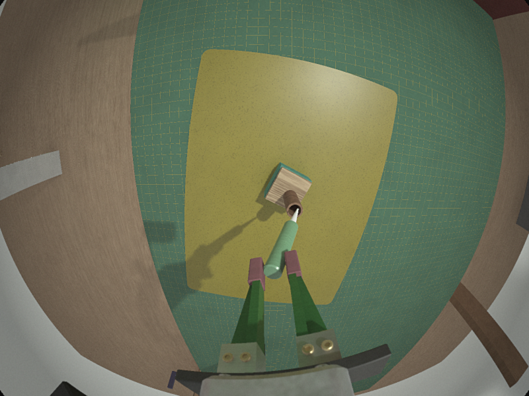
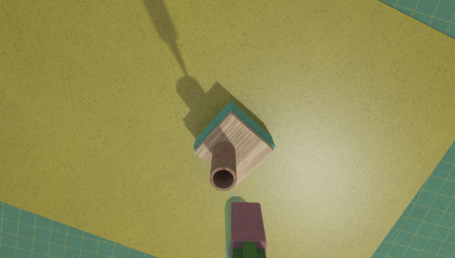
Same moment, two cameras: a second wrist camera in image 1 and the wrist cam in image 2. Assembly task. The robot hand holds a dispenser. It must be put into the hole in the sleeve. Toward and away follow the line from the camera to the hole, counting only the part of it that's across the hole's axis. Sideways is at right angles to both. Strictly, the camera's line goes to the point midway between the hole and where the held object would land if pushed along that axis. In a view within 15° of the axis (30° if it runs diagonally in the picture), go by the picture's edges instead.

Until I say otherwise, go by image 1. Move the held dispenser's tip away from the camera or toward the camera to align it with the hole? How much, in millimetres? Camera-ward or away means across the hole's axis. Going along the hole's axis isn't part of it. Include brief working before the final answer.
Image 1: tip at (297, 209), hole at (294, 210)
Image 2: tip at (233, 193), hole at (223, 179)
Let g be the gap along the axis, d the offset away from image 1's camera, and s the offset to the right in image 1
s ≈ 3.9 mm
In image 1 it looks -0.6 mm out along the axis: 0.41 g + 0.91 d - 0.02 s = -0.6
In image 2 it looks 7.8 mm across the axis (right is positive): -0.99 d + 0.16 s = 7.8
Solving: g = 14.8 mm, d = -7.2 mm
So: away, 7.2 mm
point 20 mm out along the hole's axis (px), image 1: (297, 217)
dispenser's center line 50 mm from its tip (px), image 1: (288, 231)
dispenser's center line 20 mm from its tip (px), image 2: (234, 199)
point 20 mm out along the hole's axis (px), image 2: (222, 193)
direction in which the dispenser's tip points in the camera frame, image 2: [-0.02, -0.03, 1.00]
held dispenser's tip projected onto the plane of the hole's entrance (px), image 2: (233, 182)
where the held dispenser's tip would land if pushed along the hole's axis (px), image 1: (296, 204)
